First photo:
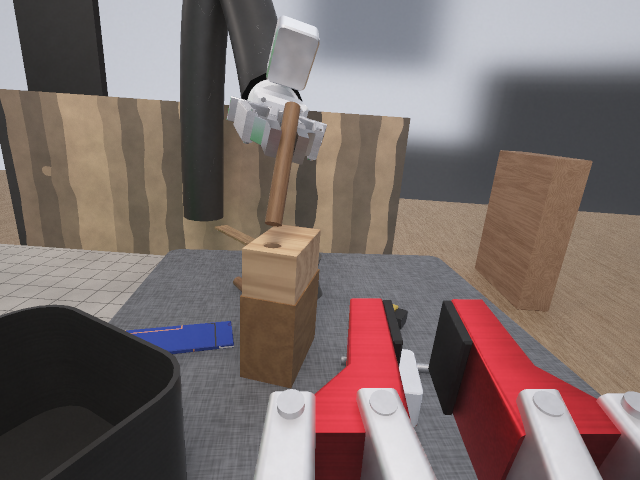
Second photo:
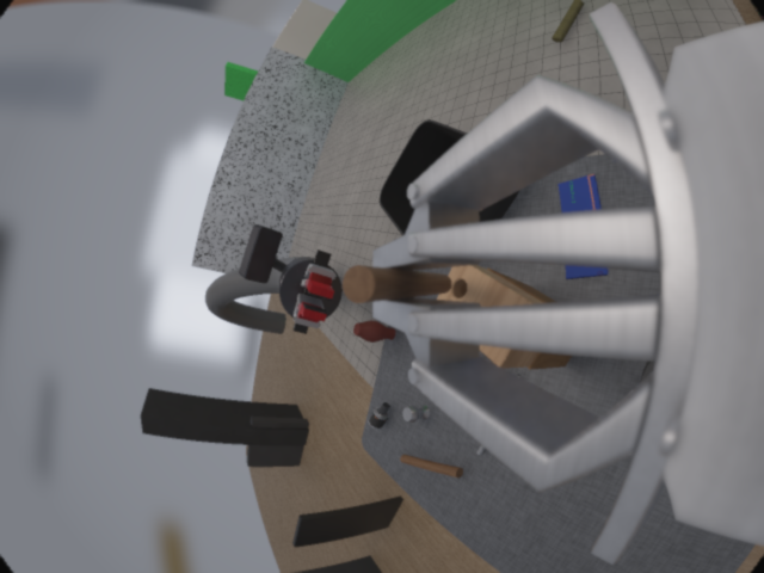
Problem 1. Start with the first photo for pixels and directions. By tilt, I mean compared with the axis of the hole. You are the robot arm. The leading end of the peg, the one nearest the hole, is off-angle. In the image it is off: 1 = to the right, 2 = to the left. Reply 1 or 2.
2

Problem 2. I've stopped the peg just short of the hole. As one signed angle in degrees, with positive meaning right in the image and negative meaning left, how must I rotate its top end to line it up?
-7°

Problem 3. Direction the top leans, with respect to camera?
Away from the camera.
